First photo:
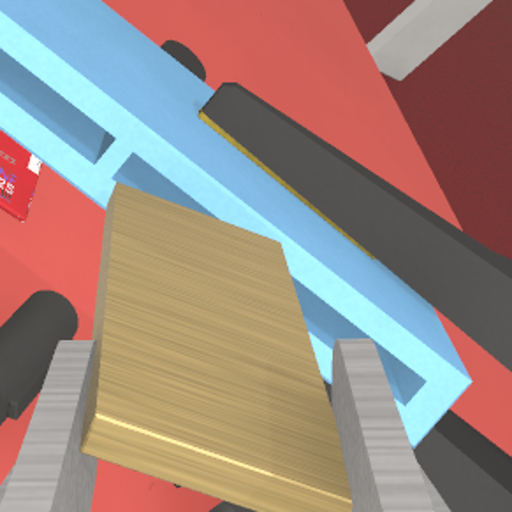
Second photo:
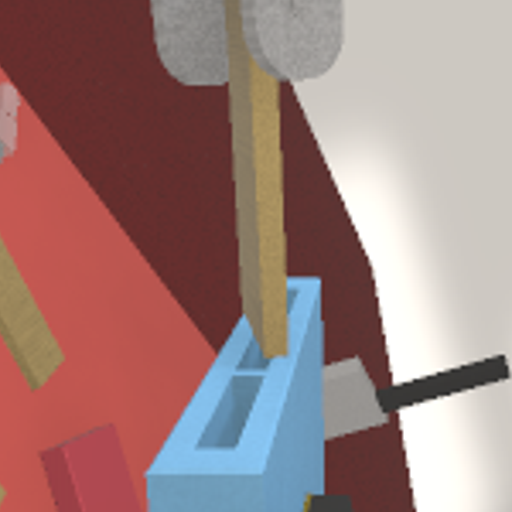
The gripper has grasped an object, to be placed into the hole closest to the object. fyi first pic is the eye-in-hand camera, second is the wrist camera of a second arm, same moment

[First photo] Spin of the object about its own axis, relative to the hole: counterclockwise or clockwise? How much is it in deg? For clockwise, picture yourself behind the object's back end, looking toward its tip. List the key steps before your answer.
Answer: Across its tip, its midline runs from (111, 193) to (275, 253)
Matched to the hole, that would run from (124, 171) to (261, 274)
So it's rolled about 17° counterclockwise
Answer: counterclockwise, 17 degrees

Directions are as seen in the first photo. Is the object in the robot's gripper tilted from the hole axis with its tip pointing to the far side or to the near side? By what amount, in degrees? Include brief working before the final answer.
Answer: If it were straight, the object would be seen about 19° from end-on
It's seen about 22° from end-on
Its back end leans 22 - 19 = 3° to the far side, so its tip points to the near side
Answer: near side, 3 degrees

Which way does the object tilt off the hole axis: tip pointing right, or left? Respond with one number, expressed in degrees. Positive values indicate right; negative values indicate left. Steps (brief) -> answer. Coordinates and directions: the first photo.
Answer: Tip at (194, 223)
50 mm back along its center line: (217, 434)
If it were straight, that would be at (194, 413)
The difference has a component of 23.1 px right
At about 11.25 px/mm, that's 23.1 / 11.25 = 2.1 mm
Its back end leans asin(2.1 / 50) = 2° that way, so its tip points left
Answer: -2

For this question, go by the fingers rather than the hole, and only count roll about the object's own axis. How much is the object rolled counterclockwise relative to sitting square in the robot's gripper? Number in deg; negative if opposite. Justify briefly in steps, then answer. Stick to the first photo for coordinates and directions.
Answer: Across its tip, its midline runs from (111, 193) to (275, 253)
Square in the fingers, that would run from (105, 226) to (282, 221)
So it's rolled about 23° clockwise
Answer: -23

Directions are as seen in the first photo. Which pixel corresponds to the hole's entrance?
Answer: (193, 220)

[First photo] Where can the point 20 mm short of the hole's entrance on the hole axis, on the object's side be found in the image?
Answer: (193, 276)

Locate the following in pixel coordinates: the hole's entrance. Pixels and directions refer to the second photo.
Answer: (262, 344)

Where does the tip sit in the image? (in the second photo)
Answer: (264, 332)

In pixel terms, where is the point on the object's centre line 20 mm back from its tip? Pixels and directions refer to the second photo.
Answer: (257, 211)

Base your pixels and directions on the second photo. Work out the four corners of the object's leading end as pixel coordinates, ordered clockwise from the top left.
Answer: (242, 311), (263, 309), (289, 356), (264, 359)

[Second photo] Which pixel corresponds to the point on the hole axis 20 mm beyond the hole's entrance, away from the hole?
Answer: (258, 223)

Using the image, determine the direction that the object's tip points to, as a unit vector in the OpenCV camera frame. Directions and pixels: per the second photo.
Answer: [0.01, 0.95, 0.31]

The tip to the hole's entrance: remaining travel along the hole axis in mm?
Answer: 2.1 mm

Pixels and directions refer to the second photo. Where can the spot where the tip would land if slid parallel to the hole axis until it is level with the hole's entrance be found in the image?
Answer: (264, 344)

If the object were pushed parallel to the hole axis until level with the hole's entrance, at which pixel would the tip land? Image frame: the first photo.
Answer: (194, 218)

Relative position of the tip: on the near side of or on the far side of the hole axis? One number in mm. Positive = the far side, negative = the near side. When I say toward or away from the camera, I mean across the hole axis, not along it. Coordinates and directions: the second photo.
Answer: 0.0
